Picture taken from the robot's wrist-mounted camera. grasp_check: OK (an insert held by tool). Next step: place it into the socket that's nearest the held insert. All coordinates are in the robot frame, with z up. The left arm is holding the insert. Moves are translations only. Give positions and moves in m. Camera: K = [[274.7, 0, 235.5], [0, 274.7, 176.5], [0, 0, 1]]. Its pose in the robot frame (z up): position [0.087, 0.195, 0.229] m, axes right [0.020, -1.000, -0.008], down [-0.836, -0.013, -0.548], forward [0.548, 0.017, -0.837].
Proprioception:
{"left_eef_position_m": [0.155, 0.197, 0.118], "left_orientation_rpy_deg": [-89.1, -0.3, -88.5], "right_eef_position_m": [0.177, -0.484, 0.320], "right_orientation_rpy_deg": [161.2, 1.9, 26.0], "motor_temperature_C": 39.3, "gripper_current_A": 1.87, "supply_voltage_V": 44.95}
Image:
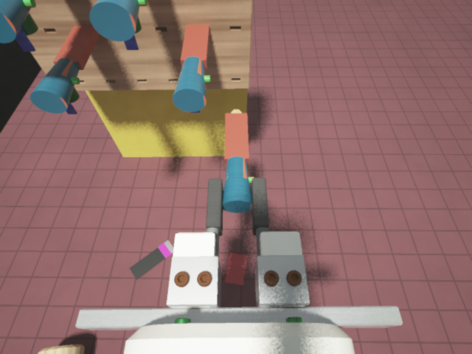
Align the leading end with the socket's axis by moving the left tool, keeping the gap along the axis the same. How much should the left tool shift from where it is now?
[0.000, 0.000, -0.002]
